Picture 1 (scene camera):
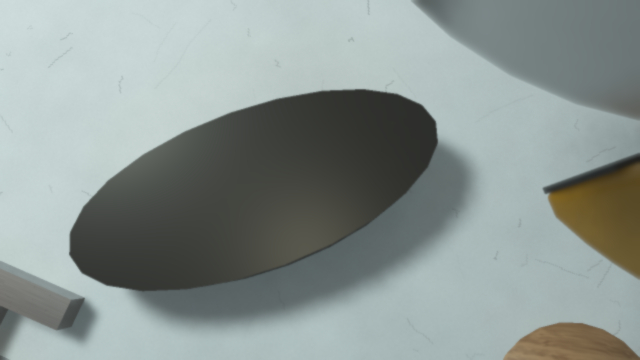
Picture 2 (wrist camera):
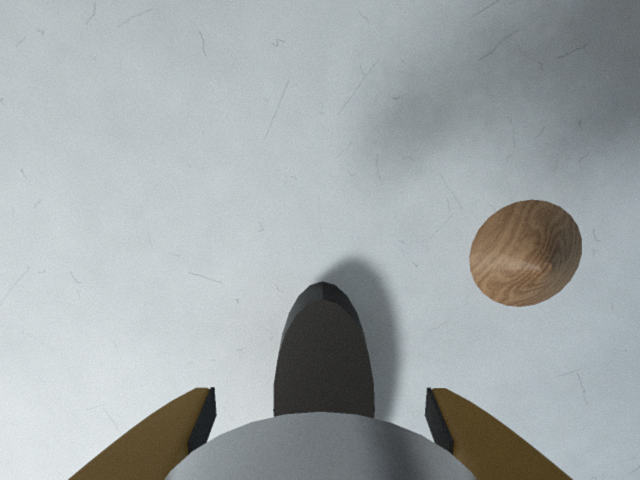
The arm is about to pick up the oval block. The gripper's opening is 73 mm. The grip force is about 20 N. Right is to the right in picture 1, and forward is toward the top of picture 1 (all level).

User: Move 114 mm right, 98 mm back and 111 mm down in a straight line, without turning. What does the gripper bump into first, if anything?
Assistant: The table
